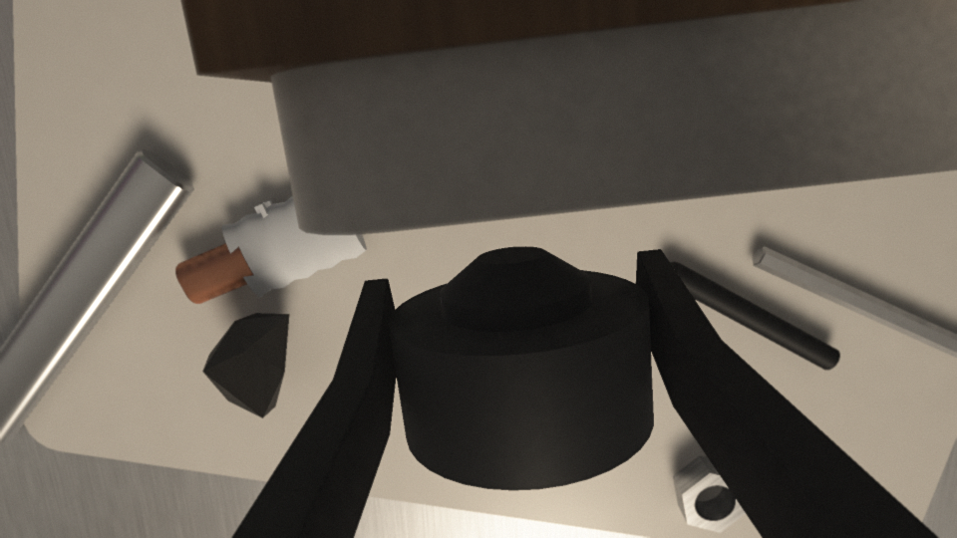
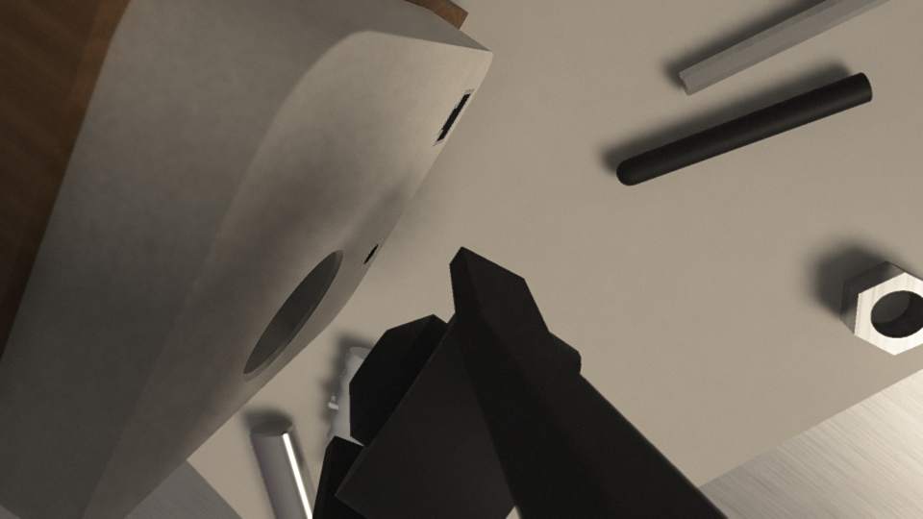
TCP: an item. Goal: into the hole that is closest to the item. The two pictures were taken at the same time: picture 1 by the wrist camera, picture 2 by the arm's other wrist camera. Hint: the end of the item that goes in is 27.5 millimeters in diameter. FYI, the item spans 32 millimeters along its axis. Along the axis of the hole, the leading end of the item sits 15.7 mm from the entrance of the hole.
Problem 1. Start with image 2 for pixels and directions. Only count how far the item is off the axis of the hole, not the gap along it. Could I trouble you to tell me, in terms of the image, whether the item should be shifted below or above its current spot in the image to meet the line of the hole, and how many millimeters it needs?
Below, 1 mm

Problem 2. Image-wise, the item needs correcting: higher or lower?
Lower

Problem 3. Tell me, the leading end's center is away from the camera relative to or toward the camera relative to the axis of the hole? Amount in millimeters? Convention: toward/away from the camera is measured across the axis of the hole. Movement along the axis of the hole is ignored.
away, 2 mm

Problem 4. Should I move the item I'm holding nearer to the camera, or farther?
I should move it nearer.
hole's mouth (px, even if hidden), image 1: (503, 168)
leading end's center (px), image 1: (511, 254)
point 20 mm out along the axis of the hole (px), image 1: (514, 281)
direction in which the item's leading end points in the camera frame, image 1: [-0.11, -0.96, -0.25]
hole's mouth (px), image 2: (295, 314)
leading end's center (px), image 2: (368, 356)
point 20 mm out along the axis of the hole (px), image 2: (383, 374)
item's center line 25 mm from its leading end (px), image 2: (476, 430)
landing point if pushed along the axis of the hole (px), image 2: (301, 310)
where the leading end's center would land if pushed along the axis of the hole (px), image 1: (502, 167)
